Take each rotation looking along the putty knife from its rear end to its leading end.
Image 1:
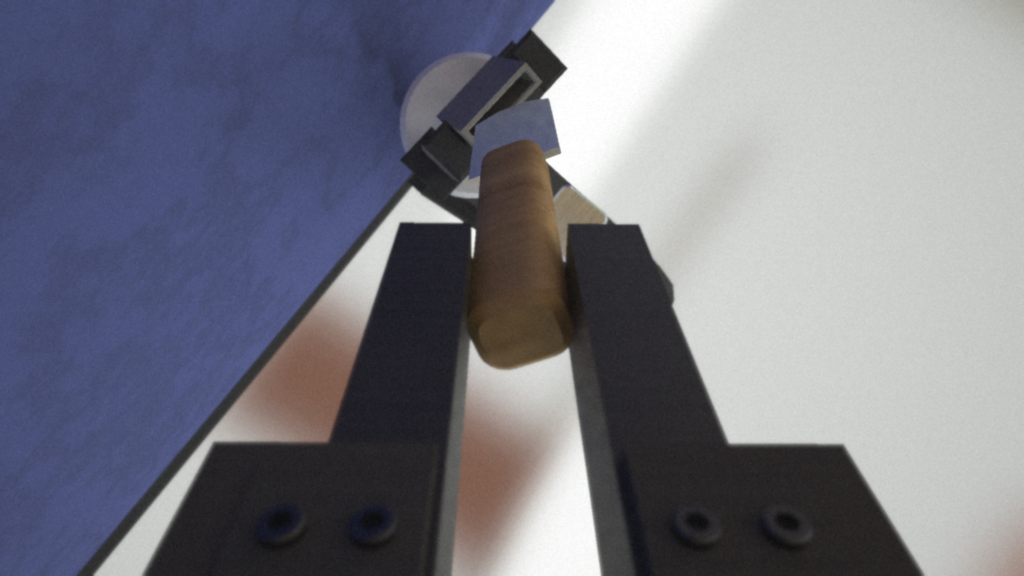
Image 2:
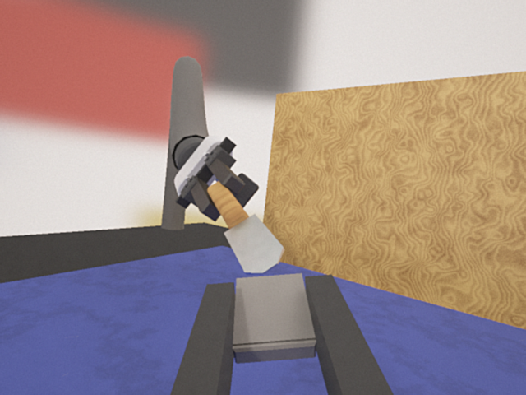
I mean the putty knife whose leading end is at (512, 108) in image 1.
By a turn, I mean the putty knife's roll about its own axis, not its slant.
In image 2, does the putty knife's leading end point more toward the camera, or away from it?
toward

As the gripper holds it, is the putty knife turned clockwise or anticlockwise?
anticlockwise
